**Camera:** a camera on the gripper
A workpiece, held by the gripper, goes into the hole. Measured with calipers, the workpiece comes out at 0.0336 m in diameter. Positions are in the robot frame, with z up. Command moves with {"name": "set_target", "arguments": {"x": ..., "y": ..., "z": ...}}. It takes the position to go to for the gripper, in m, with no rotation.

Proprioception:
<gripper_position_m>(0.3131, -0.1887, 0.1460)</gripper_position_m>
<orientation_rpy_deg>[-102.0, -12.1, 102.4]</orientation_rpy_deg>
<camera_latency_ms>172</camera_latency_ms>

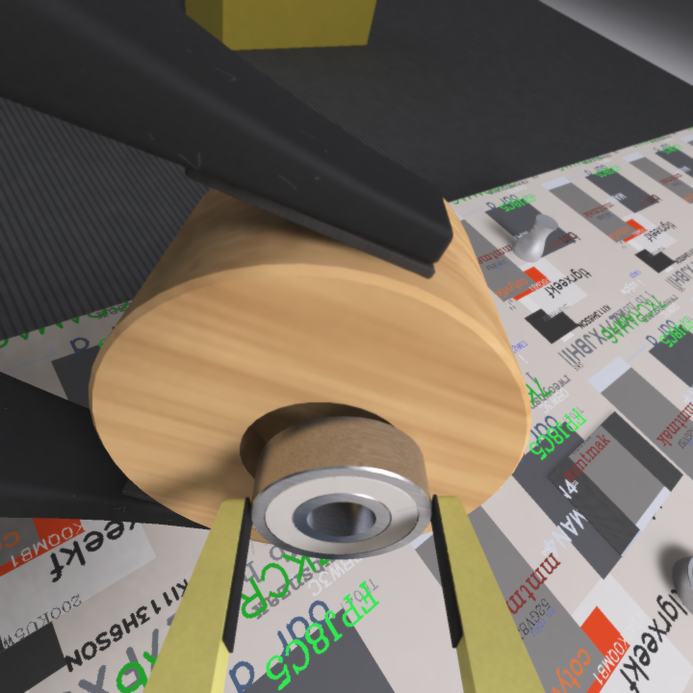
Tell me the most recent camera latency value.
172 ms

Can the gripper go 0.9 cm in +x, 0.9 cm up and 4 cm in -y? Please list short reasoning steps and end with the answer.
Now at (0.3131, -0.1887, 0.1460)
Move by (0.0090, -0.0400, 0.0090)
x: 0.3131 + 0.0090 = 0.3221
y: -0.1887 - 0.0400 = -0.2287
z: 0.1460 + 0.0090 = 0.1550
Answer: {"name": "set_target", "arguments": {"x": 0.3221, "y": -0.2287, "z": 0.1550}}
